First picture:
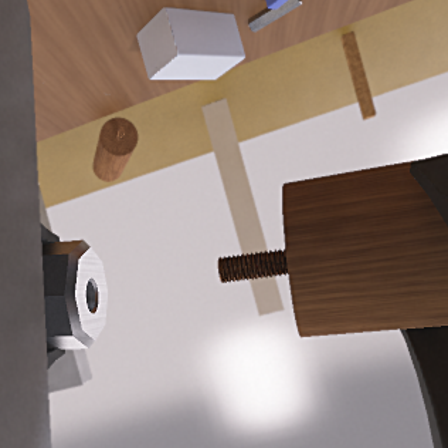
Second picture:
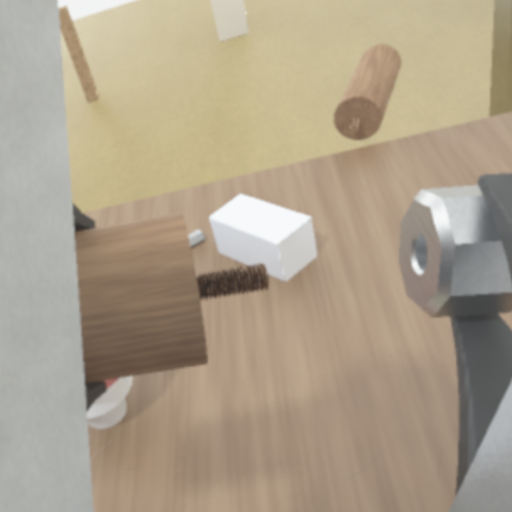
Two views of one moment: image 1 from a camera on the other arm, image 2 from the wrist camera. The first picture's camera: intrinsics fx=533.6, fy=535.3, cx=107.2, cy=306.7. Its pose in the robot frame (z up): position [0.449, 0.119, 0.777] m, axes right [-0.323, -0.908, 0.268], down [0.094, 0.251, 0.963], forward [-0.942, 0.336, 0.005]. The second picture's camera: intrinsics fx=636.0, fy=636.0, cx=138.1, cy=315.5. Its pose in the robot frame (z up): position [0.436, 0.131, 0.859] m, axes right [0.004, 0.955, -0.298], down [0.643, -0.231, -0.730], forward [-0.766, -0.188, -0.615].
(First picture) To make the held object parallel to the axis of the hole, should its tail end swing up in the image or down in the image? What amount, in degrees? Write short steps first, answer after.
Tip at (220,270)
30 mm back along its center line: (373,250)
If it were straight, that would be at (373,261)
The difference has a component of 10.6 px up in the image
At about 5.1 px/mm, that's 10.6 / 5.1 = 2.1 mm
Its tail end leans asin(2.1 / 30) = 4° that way, so its tip points down in the image
So: down, 4°
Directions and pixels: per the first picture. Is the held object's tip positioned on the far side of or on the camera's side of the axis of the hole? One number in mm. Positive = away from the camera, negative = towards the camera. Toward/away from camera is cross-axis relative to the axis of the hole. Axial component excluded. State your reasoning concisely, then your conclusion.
The first picture: tip at (220,270), hole at (92,296)
The second picture: tip at (265,276), hole at (419,253)
Let g be the gap along the axis, d the offset away from the first picture's camera, and s the offset downward in the first picture
s ≈ -4.3 mm
In the first picture it looks 28.1 mm out along the axis: 0.94 g + 0.35 d + 0.01 s = 28.1
In the second picture it looks 2.5 mm across the axis (down is positive): -0.62 d - 0.78 s = 2.5
Solving: g = 29.4 mm, d = 1.4 mm
So: 1.4
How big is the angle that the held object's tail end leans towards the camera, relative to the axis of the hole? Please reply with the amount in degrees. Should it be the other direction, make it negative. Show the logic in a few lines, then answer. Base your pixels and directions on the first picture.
Tip at (220,270)
30 mm back along its center line: (373,250)
If it were straight, that would be at (373,261)
The difference has a component of 1.7 px towards the camera
At about 0.76 px/mm, that's 1.7 / 0.76 = 2.2 mm
Its tail end leans asin(2.2 / 30) = 4° that way, so its tip points away from the camera
So: 4
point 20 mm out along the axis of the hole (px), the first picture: (177,292)
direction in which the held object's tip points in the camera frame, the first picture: [-0.91, 0.10, 0.40]
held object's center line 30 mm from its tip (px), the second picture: (122,300)
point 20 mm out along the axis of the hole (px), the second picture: (316,260)
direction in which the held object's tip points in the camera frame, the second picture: [0.98, -0.17, -0.04]
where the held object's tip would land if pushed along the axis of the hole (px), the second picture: (412,266)
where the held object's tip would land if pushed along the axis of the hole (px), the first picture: (93,277)
